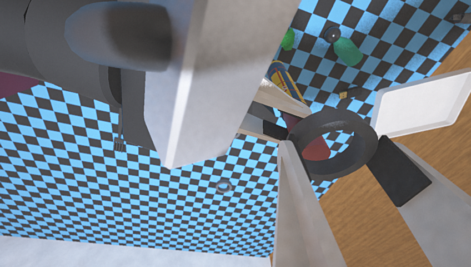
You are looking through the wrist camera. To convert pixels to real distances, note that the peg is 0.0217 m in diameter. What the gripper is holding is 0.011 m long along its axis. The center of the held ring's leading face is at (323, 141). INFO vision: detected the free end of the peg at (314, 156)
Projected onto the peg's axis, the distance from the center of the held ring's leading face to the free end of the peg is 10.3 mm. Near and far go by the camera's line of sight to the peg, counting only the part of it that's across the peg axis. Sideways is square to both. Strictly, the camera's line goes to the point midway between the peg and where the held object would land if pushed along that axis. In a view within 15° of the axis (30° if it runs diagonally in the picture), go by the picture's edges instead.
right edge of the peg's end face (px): (330, 150)
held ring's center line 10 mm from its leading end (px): (331, 153)
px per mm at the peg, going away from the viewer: 0.9
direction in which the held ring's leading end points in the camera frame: [0.00, -0.61, 0.79]
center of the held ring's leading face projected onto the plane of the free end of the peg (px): (316, 129)
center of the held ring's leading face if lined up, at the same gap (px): (319, 168)

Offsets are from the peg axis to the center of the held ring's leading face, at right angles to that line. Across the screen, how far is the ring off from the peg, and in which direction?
8 mm to the right

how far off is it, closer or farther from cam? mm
closer, 23 mm
